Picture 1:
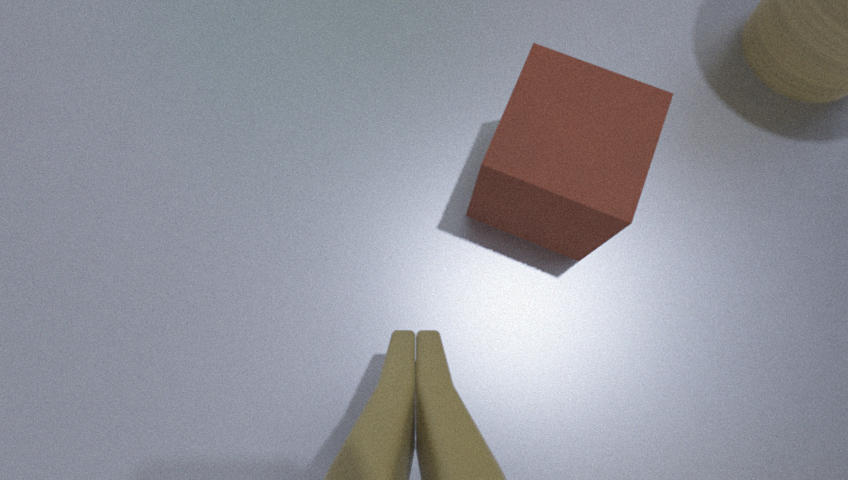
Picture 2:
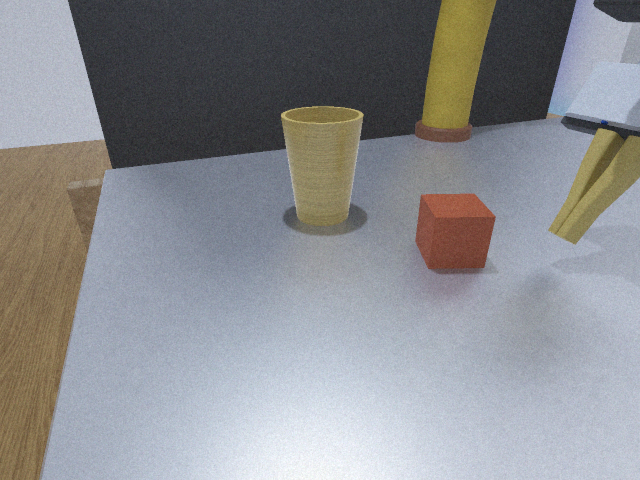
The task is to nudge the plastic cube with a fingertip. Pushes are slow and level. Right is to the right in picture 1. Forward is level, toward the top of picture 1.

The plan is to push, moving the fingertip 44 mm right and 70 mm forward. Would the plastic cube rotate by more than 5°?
Yes

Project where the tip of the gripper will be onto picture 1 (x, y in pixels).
[548, 148]

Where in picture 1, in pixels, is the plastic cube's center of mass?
[558, 161]
